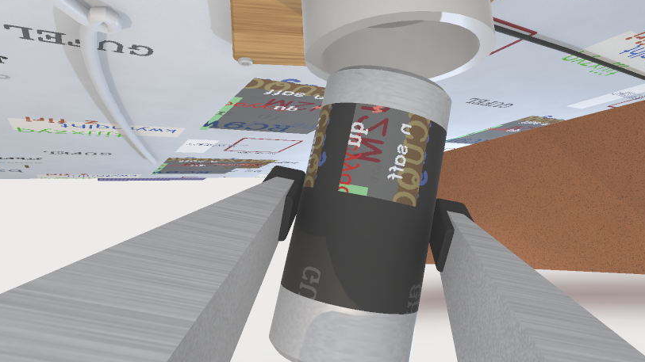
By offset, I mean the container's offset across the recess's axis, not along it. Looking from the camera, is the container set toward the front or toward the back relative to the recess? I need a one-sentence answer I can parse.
It is set toward the back.
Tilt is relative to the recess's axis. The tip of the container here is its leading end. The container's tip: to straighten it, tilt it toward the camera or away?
Toward, by 2°.
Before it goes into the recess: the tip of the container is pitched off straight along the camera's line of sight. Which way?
Away from the lens
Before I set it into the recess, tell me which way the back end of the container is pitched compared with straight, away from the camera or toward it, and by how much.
Toward the camera by 2°
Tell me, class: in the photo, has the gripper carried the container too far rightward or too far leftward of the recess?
It has carried it too far leftward.
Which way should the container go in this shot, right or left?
It should go right.
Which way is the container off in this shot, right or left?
It's off to the left.
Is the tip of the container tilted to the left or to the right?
The tip is tilted to the right.
